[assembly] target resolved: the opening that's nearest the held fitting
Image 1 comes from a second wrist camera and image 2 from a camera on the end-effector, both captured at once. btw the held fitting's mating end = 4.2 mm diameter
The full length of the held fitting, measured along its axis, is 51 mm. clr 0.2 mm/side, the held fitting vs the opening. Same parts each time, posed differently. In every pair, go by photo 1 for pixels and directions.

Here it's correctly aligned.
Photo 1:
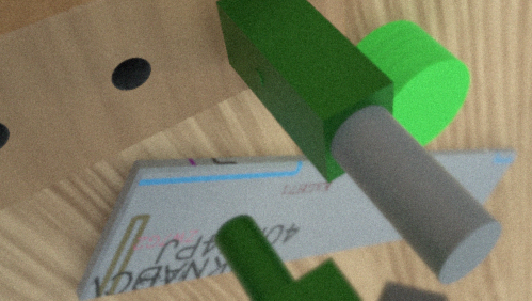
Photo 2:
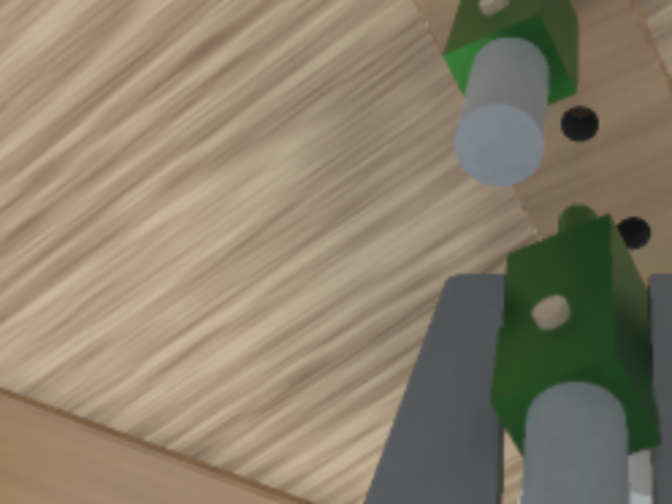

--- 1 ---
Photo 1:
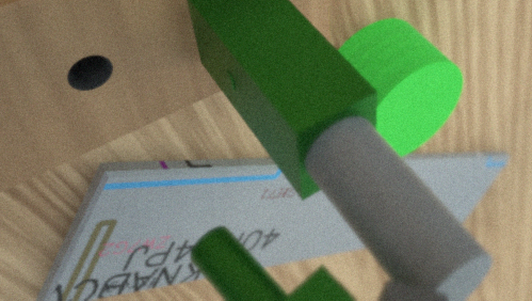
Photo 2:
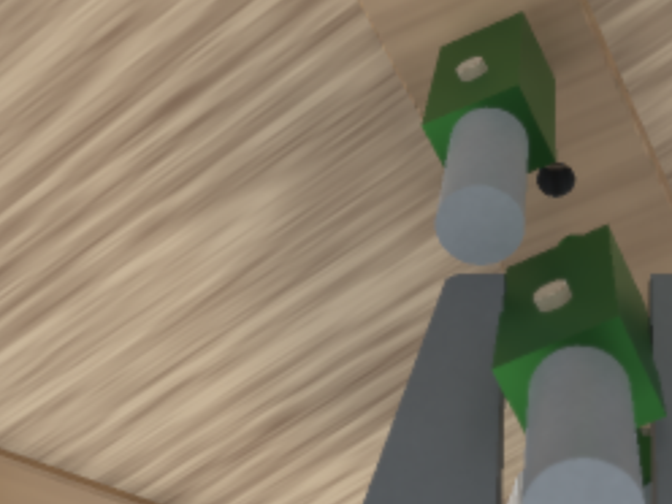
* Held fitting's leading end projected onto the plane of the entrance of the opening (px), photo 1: (115, 84)

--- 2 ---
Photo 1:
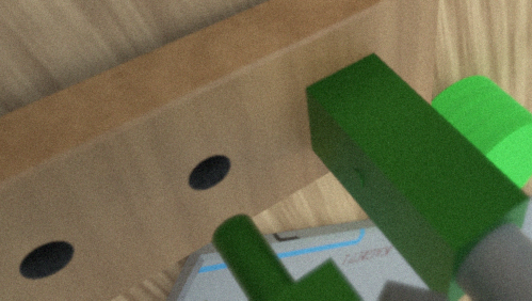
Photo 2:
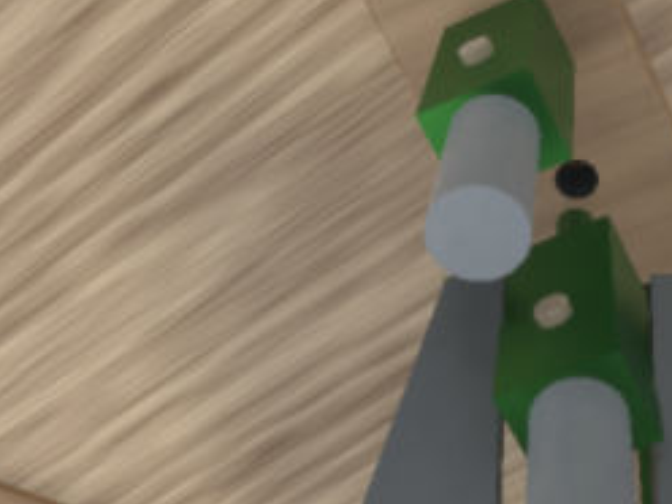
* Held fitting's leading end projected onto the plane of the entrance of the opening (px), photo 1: (196, 175)

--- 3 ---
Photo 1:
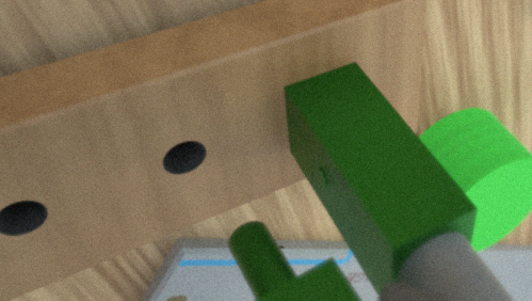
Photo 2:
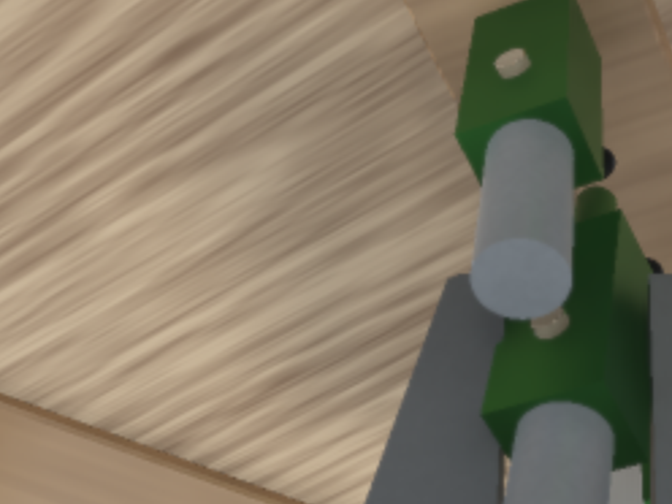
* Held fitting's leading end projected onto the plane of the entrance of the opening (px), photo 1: (208, 156)

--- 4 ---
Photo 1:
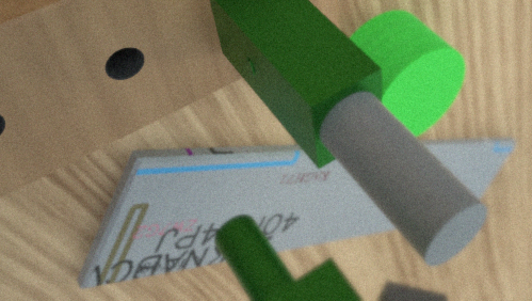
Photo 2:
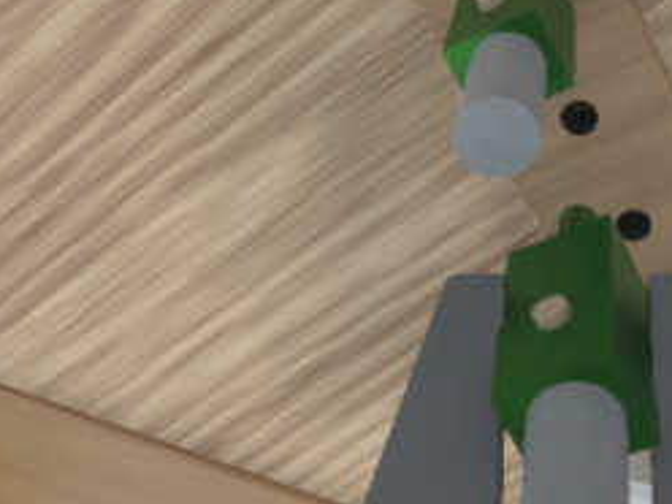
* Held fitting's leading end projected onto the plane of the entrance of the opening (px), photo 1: (125, 64)
